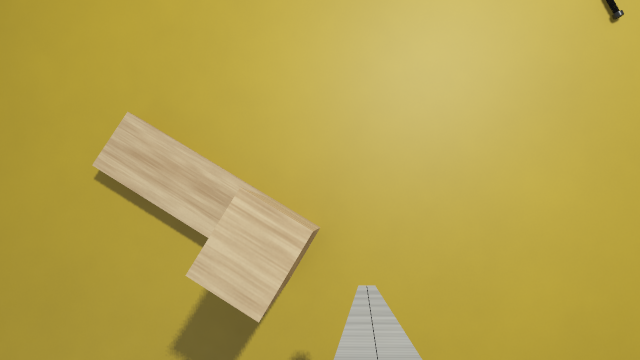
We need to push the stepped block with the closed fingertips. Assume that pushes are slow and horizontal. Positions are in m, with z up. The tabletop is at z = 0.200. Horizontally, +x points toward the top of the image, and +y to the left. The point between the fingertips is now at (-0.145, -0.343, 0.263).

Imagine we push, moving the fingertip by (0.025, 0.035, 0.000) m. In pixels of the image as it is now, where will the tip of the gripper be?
(255, 220)

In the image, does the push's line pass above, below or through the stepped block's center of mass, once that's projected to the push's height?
Above it

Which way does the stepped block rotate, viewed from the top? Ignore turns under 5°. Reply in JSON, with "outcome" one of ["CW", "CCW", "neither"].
{"outcome": "CCW"}
